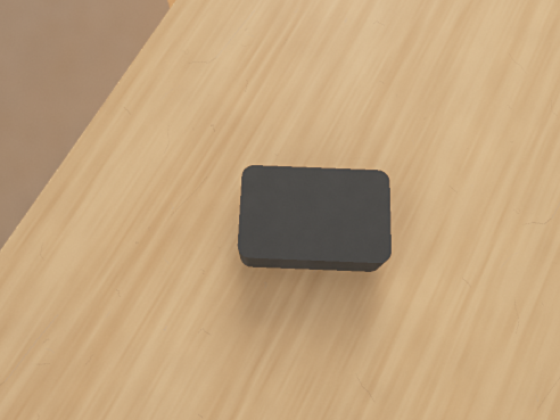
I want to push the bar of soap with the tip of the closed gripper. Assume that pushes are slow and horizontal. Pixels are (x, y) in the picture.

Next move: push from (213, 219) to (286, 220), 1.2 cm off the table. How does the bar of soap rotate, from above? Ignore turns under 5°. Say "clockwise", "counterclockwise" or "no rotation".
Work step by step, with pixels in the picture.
In the picture, it goes mostly right.
The center of mass is at (313, 219).
The push's line passes through the center of mass.
Pushing right, through the center of mass, slides it with almost no turn.
Answer: no rotation
